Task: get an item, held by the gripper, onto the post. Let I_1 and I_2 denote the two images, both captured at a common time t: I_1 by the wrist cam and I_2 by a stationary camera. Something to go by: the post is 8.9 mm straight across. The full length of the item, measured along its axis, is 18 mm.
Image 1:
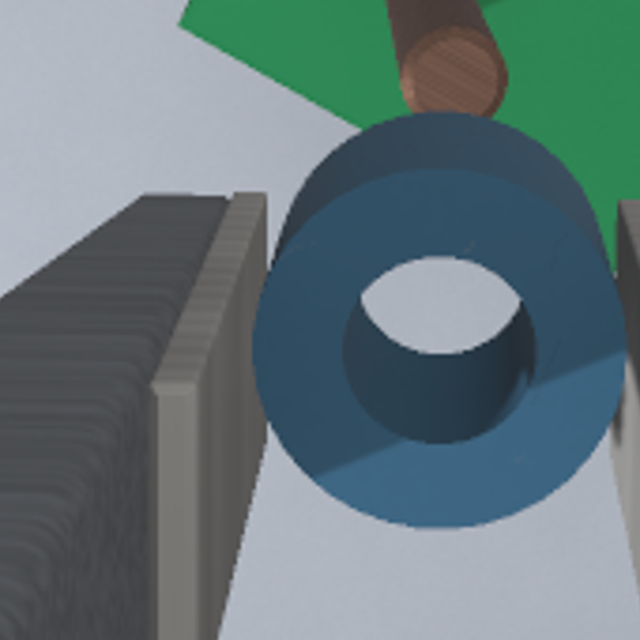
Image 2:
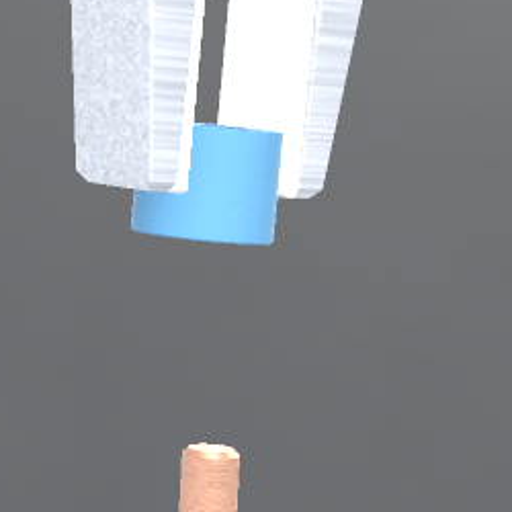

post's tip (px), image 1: (455,81)
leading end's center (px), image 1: (441,271)
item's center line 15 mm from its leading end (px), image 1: (439,338)
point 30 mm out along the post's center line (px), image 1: (481,164)
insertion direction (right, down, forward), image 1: [-0.06, -0.17, 0.98]
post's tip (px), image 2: (211,448)
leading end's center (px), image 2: (201,236)
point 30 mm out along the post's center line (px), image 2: (220,256)
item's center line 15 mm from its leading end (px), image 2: (210,141)
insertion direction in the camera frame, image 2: [-0.04, 1.00, 0.04]
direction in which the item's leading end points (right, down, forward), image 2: [-0.09, 1.00, 0.01]
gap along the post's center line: 32.3 mm
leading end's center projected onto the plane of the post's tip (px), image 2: (191,439)
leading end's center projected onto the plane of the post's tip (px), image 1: (420,163)

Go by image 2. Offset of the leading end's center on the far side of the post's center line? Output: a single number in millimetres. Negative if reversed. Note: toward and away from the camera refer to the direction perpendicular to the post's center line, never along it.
6.8

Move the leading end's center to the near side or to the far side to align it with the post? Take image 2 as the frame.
near side

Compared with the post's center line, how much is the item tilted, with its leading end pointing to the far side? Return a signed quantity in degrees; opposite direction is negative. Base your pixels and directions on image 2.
-2.2

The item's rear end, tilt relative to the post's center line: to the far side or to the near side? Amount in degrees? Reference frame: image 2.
far side, 2.2°

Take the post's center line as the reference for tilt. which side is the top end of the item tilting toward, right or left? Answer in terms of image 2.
right

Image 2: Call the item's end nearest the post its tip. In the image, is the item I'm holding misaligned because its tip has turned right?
No

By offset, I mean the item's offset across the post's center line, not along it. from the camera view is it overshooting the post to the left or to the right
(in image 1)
to the left

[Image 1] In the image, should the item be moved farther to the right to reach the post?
Yes
